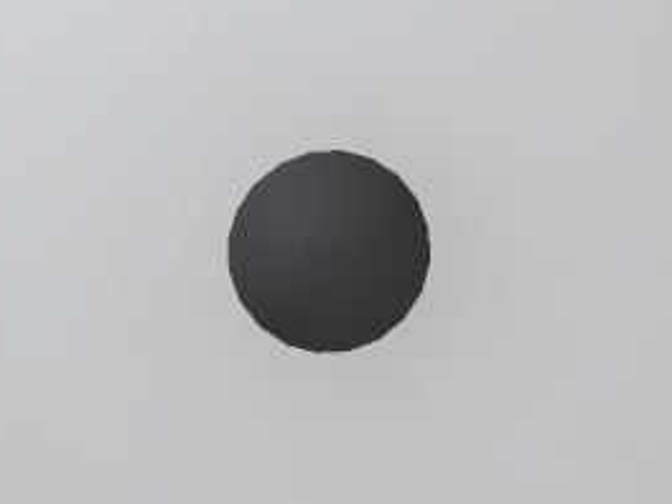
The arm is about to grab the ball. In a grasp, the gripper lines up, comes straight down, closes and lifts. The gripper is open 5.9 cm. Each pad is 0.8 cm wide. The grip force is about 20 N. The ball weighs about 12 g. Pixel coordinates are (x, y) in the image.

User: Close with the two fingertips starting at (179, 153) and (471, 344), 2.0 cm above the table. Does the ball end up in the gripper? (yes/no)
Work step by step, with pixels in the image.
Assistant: Way in: clear.
The fingers overlap it by 1.4 cm from their tips.
Width at the pads: 3.2 cm
Once gripped, the pads press on it about 10° from head-on.
Weight: about 12 g
Center of mass: (330, 250), 0.0 cm horizontally from the middle of where it's gripped
The pads can hold that.
Answer: yes
